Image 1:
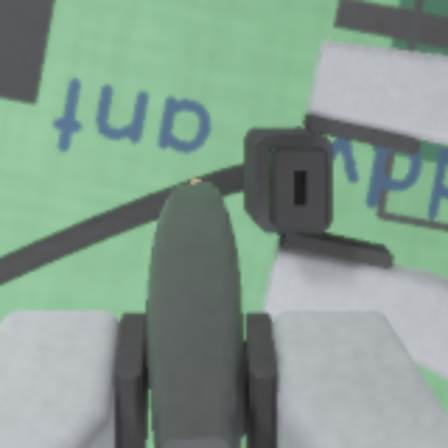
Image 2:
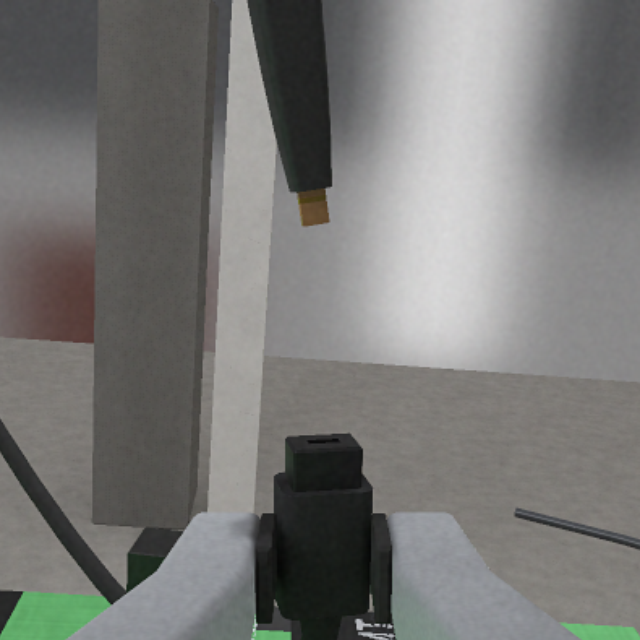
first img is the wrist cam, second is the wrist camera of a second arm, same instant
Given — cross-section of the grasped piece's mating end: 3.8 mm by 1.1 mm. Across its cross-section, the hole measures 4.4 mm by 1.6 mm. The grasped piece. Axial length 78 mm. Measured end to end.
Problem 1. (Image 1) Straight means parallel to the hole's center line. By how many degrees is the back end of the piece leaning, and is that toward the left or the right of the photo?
4°, toward the left.
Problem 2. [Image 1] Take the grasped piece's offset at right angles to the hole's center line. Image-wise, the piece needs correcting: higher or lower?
Lower
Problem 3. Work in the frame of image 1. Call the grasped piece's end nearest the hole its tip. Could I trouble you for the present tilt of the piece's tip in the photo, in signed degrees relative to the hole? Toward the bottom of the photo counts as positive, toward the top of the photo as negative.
-8°
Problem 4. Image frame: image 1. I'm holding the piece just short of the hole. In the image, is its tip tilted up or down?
Up
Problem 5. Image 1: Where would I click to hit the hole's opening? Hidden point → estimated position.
[300, 188]
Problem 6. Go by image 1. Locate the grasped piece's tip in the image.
[195, 196]
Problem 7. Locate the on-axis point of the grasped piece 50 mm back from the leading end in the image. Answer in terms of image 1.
[196, 343]
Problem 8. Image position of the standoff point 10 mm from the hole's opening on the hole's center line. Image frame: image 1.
[310, 195]
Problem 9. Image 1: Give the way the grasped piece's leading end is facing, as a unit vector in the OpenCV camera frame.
[-0.02, -0.26, 0.97]
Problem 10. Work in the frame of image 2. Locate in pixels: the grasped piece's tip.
[315, 224]
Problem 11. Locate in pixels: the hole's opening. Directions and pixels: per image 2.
[323, 441]
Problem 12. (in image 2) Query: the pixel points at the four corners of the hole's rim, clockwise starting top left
[306, 440], [337, 438], [340, 442], [308, 443]
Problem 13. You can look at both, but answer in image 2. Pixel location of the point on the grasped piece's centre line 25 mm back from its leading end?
[289, 36]
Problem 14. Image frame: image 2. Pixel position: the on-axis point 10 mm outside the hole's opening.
[324, 369]
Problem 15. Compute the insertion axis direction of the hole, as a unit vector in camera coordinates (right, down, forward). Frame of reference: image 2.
[-0.02, 0.95, 0.31]
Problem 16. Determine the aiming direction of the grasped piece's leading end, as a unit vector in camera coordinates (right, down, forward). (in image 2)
[0.14, 0.95, 0.28]
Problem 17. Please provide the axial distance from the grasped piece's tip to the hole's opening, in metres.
0.0272 m
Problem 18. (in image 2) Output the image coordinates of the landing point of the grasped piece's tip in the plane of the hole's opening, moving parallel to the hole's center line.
[313, 410]
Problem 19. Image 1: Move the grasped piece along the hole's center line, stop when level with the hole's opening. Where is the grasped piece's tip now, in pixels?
[181, 176]
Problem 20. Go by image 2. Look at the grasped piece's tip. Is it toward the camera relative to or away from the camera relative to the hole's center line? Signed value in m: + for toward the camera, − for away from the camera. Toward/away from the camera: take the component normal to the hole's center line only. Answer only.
-0.0146
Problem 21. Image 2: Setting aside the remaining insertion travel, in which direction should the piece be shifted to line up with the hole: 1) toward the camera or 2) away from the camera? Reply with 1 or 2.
1
